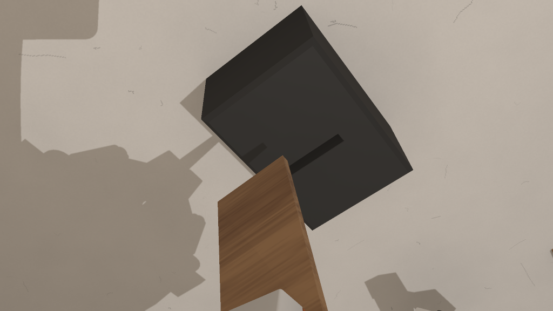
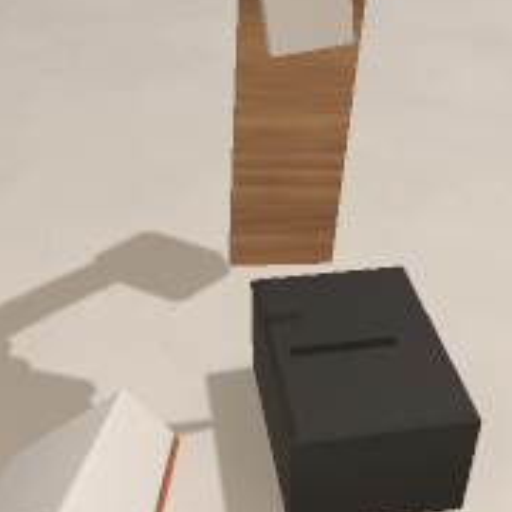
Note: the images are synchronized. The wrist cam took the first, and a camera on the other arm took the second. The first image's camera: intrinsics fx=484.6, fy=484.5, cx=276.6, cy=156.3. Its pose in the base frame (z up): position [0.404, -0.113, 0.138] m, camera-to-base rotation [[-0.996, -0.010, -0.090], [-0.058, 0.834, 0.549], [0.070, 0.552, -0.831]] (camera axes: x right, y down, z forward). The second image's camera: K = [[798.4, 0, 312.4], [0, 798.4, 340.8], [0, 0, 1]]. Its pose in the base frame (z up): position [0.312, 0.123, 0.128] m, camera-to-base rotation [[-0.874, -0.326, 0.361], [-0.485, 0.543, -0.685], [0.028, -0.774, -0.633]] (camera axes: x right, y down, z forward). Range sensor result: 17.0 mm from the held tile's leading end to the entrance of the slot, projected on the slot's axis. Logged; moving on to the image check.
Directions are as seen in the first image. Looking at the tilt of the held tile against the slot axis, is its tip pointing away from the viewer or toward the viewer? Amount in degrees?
away, 2.3 degrees
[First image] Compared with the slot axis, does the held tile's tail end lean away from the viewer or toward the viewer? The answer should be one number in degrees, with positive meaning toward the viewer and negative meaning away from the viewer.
2.3
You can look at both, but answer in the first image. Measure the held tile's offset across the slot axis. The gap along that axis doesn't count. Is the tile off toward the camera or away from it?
toward
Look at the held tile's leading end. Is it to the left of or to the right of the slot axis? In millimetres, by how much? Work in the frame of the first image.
left, 19.6 mm
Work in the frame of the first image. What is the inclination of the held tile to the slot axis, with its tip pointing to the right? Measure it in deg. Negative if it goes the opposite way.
-3.3
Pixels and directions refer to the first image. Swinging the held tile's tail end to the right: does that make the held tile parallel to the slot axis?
no
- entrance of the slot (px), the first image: (308, 158)
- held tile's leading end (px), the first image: (251, 181)
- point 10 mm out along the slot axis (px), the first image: (312, 175)
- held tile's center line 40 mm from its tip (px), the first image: (264, 271)
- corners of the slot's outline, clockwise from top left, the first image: (274, 175), (337, 134), (343, 141), (280, 182)
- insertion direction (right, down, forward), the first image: [-0.07, -0.55, 0.83]
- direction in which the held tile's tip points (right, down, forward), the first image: [-0.12, -0.51, 0.85]
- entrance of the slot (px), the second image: (343, 346)
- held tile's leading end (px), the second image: (280, 262)
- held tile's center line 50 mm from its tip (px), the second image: (296, 66)
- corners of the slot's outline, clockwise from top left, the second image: (289, 347), (392, 336), (396, 345), (292, 356)
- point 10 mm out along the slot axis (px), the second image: (345, 315)
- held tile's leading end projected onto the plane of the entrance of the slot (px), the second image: (280, 315)
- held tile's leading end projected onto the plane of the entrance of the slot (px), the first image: (250, 151)
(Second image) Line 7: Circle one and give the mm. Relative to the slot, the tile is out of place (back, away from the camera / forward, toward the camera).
Back, away from the camera, 11.9 mm
